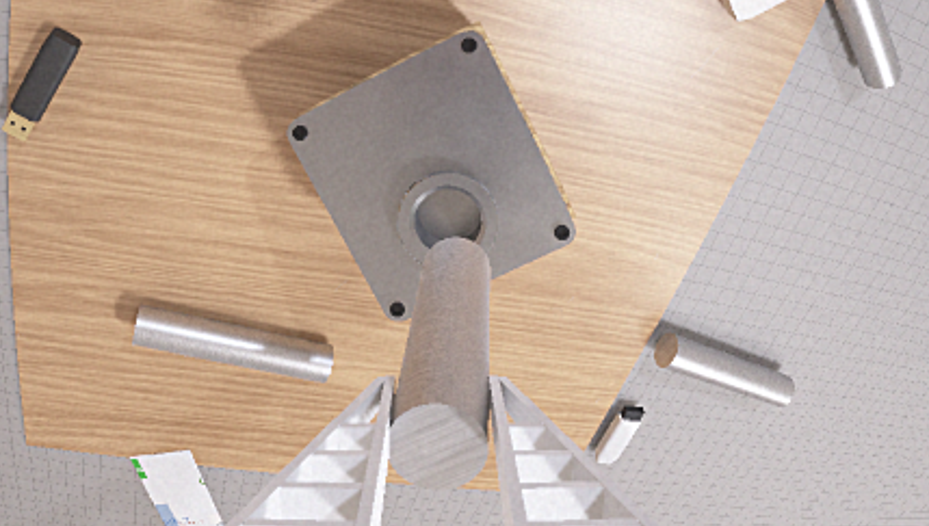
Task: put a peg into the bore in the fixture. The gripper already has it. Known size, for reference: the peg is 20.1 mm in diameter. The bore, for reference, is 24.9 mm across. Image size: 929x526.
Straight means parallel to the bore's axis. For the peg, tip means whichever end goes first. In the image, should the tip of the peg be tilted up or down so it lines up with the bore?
down
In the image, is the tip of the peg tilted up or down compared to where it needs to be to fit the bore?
up
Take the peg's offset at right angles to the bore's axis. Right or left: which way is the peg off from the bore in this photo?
It's off to the right.
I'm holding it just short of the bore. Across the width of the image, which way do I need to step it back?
To the left.
